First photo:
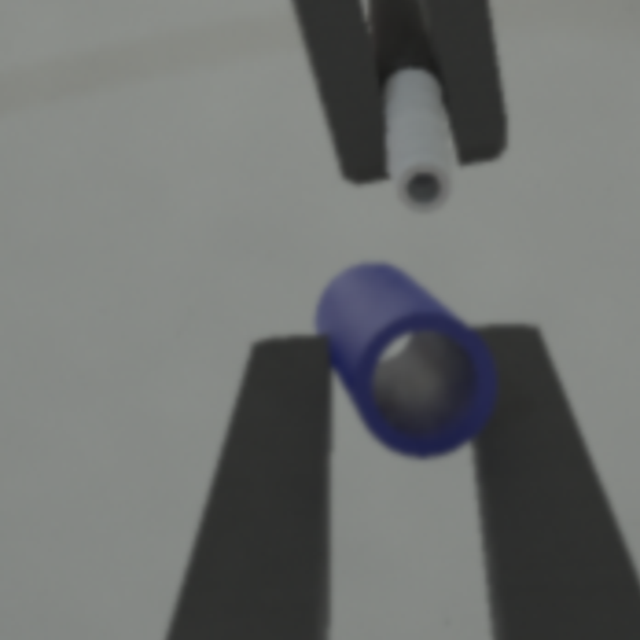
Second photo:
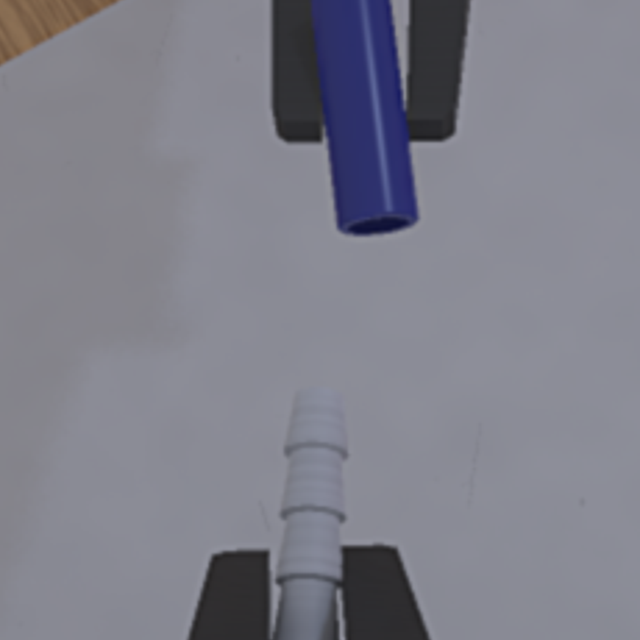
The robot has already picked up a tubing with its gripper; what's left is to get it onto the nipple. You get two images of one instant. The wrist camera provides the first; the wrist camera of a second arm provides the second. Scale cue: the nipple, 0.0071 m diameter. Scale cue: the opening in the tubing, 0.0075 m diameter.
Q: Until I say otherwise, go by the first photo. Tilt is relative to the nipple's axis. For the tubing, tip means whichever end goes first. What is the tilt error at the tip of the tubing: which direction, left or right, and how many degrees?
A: Left, 8°

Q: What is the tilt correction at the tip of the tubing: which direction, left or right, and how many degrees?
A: Right, 8°

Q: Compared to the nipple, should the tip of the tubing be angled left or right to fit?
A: Right.

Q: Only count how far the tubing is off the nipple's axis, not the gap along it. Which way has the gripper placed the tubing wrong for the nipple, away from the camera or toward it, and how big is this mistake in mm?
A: Away from the camera, 2.1 mm.

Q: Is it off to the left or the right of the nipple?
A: left

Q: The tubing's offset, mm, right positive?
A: -6.0 mm

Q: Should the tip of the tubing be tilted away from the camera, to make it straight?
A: No

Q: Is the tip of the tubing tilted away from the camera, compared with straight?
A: Yes

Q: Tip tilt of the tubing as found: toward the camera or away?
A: As found, the tip is tilted 18° away from the camera.
